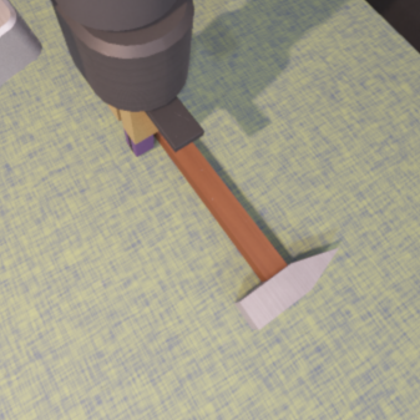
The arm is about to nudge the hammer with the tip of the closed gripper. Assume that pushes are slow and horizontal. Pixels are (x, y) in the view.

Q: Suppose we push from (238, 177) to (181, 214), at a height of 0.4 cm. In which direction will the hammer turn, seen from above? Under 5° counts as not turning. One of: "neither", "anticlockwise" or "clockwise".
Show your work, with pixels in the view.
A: In the view, it goes mostly left.
The center of mass is at (271, 273).
The push's line passes above the center of mass.
Pushing left, above the center of mass, turns it counterclockwise.
Answer: anticlockwise
